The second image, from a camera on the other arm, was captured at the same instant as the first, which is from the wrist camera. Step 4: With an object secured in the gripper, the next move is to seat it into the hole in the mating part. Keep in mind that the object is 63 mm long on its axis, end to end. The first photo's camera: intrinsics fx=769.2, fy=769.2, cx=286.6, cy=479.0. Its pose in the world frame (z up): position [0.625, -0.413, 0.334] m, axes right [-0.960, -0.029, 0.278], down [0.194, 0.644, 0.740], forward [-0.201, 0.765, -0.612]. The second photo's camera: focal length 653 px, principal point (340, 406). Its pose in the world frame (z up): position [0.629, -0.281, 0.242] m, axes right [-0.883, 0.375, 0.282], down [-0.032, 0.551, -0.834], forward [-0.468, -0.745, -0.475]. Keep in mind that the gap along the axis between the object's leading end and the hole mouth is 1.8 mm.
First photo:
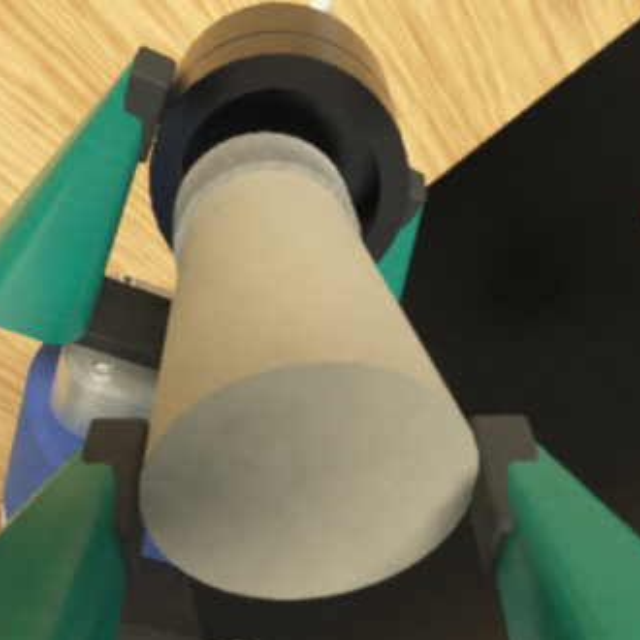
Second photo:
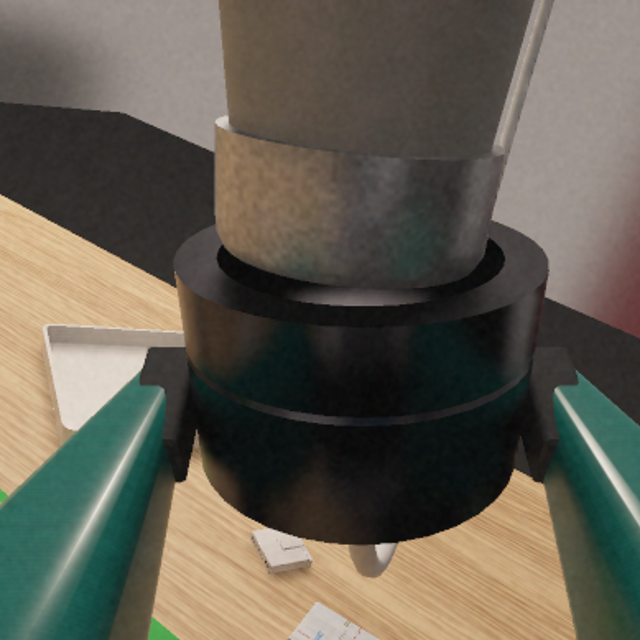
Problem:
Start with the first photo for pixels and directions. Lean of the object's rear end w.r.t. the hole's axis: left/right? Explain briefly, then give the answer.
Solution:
Tip at (262, 219)
50 mm back along its center line: (296, 416)
If it were straight, that would be at (254, 419)
The difference has a component of 42.4 px right
At about 8.34 px/mm, that's 42.4 / 8.34 = 5.1 mm
Its rear end leans asin(5.1 / 50) = 6° that way, so its tip points left
Answer: right
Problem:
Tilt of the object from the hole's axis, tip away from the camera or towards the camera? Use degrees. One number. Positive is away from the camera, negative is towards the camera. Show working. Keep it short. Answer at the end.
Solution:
If it were straight, the object would be seen about 27° from end-on
It's seen about 27° from end-on
Its rear end leans 27 - 27 = 0°
Answer: 0
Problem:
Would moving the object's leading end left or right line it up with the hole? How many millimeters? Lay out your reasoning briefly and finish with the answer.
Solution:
Tip at (262, 219), hole at (279, 195)
Gap along the axis ≈ 1.8 mm
Pushed straight in, it lands at (262, 214)
Its miss has a component of 16.2 px left
Scale that way ≈ 6.05 px/mm
Offset = 16.2 / 6.05 = 2.7 mm
Answer: right, 2.7 mm
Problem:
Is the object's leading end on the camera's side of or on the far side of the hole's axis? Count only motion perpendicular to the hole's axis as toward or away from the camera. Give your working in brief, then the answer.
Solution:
The first photo: tip at (262, 219), hole at (279, 195)
The second photo: tip at (349, 245), hole at (360, 249)
Let g be the gap along the axis, d the offset away from the first photo's camera, and s the offset to the right in the first photo
s ≈ -2.7 mm
In the first photo it looks 3.7 mm out along the axis: 0.43 g + 0.9 d + 0.02 s = 3.7
In the second photo it looks 0.4 mm out along the axis: 0.95 g - 0.29 d + 0.12 s = 0.4
Solving: g = 1.8 mm, d = 3.3 mm
Answer: far side
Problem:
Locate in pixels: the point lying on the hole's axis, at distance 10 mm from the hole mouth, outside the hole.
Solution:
(279, 224)
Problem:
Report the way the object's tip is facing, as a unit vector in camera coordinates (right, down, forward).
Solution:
[-0.10, -0.71, 0.70]
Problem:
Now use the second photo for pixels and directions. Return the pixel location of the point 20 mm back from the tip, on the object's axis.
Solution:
(370, 37)
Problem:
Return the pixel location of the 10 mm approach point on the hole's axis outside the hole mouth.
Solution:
(361, 159)
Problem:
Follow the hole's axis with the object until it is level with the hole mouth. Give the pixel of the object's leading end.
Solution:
(349, 261)
